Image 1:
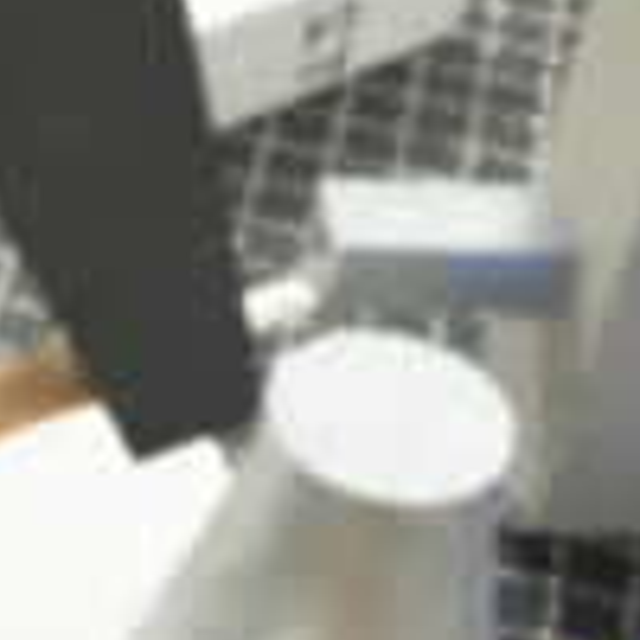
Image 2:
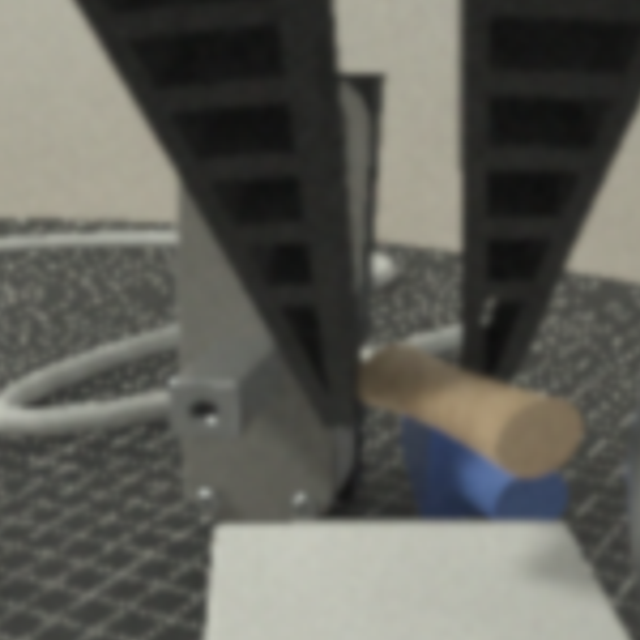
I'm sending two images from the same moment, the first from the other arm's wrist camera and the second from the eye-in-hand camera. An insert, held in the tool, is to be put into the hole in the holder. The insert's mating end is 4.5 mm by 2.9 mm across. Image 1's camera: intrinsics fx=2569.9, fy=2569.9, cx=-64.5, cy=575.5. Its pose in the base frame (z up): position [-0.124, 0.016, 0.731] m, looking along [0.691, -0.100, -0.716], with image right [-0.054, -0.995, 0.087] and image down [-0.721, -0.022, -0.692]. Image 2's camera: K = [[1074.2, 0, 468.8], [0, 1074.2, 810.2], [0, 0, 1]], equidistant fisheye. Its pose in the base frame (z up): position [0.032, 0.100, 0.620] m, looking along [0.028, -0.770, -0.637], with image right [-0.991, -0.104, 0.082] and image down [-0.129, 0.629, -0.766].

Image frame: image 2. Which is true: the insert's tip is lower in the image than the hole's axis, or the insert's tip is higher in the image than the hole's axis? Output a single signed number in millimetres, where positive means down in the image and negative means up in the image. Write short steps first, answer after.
Tip at [347, 356], hole at [202, 411]
Gap along the axis ≈ 8.0 mm
Pushed straight in, it lands at [359, 342]
Its miss has a component of 66.4 px up in the image
Scale that way ≈ 6.41 px/mm
Offset = 66.4 / 6.41 = 10.4 mm
=> -10.4

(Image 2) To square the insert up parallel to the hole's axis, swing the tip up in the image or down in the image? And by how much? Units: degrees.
4 degrees up

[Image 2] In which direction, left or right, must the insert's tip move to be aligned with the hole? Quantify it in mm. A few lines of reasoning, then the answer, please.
Tip at [347, 356], hole at [202, 411]
Gap along the axis ≈ 8.0 mm
Pushed straight in, it lands at [359, 342]
Its miss has a component of 161.2 px right
Scale that way ≈ 6.56 px/mm
Offset = 161.2 / 6.56 = 24.6 mm
=> 24.6 mm left

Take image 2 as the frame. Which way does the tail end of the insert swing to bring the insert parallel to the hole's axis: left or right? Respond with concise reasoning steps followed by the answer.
Tip at [347, 356]
30 mm back along its center line: [447, 397]
If it were straight, that would be at [291, 426]
The difference has a component of 147.5 px right
At about 8.81 px/mm, that's 147.5 / 8.81 = 16.7 mm
Its tail end leans asin(16.7 / 30) = 34° that way, so its tip points left
=> left
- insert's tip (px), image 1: [300, 297]
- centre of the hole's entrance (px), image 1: [318, 245]
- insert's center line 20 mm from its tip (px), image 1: [142, 351]
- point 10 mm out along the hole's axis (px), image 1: [224, 241]
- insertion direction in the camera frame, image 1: [0.99, 0.02, 0.10]
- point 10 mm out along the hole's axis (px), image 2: [180, 433]
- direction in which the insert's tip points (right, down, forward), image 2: [-0.47, -0.51, 0.72]
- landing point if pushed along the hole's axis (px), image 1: [383, 300]
